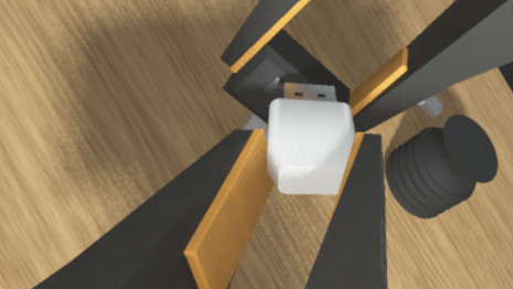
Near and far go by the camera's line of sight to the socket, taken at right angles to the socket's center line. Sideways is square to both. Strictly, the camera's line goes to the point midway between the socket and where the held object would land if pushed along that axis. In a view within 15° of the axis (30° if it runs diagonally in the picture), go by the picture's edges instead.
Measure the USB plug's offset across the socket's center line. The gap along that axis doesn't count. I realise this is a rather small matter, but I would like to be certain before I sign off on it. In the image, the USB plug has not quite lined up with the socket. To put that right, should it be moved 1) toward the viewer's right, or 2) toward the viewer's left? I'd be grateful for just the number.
2
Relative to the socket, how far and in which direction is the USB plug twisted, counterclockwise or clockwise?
It's twisted 38° counterclockwise.
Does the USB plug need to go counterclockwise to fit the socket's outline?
No
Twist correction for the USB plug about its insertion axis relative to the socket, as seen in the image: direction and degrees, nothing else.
clockwise 38°
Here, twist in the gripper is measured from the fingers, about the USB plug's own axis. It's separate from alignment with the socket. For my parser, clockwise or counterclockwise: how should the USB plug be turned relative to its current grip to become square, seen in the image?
counterclockwise
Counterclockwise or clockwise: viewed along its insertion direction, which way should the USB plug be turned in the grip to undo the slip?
It should be turned counterclockwise in the grip.
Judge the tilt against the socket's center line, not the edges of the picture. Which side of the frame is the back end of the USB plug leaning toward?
Right
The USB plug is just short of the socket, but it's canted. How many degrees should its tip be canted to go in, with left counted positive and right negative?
-9°
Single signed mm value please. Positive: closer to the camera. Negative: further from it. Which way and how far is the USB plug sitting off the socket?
7.1
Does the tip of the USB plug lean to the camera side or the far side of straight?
It leans to the camera side, by 5°.
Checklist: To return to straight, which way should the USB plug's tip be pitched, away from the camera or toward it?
The tip should be pitched 5° away from the camera.
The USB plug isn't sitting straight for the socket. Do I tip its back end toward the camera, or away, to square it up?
Toward
